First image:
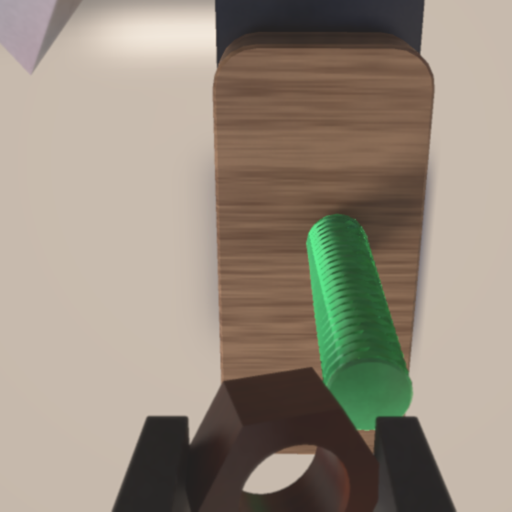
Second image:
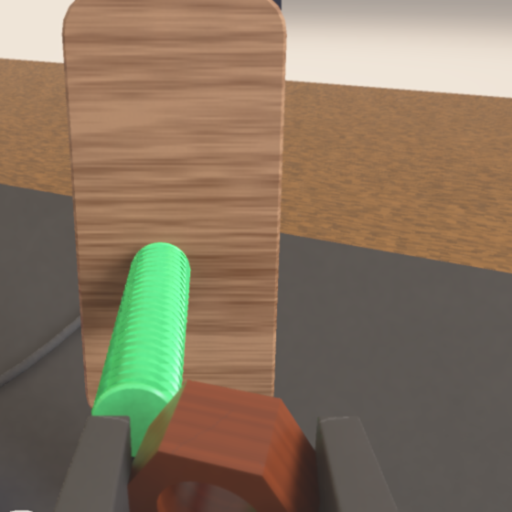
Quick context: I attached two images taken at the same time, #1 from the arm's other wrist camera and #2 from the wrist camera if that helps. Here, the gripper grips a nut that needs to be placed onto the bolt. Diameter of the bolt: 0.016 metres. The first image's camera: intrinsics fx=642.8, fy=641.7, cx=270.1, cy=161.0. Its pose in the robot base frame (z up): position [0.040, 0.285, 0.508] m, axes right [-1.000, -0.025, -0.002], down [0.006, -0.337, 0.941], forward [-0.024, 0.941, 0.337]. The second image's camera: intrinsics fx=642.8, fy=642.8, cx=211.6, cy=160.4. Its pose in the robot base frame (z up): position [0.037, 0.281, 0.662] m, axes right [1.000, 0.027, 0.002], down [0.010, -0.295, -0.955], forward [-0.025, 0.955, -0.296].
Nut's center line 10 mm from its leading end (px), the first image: (288, 484)
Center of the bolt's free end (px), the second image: (134, 423)
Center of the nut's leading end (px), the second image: (234, 443)
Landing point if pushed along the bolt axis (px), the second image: (232, 409)
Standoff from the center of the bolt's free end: 8.4 mm

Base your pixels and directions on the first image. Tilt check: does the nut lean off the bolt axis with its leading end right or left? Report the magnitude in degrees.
17° left

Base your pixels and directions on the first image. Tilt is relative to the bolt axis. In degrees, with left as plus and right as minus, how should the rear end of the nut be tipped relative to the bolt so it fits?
+17°
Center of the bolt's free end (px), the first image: (369, 396)

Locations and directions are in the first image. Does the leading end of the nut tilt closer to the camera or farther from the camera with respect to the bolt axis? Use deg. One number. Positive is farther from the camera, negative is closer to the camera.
9

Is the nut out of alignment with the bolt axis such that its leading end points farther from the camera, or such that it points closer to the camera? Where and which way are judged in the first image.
Farther

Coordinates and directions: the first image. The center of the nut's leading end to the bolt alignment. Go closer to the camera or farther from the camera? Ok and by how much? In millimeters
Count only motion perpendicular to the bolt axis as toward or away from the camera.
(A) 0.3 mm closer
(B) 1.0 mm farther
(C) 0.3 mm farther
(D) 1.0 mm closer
D

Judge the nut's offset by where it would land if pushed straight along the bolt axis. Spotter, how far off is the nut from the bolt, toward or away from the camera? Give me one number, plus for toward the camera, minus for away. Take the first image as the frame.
-1.0 mm
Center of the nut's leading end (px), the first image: (269, 446)
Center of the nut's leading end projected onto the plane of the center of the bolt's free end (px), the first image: (269, 410)
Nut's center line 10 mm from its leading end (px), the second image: (217, 499)

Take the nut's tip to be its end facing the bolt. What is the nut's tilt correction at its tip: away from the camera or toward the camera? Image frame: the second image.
The tip needs 12° away from the camera.

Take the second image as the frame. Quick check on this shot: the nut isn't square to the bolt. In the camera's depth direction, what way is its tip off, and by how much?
Toward the camera, 12°
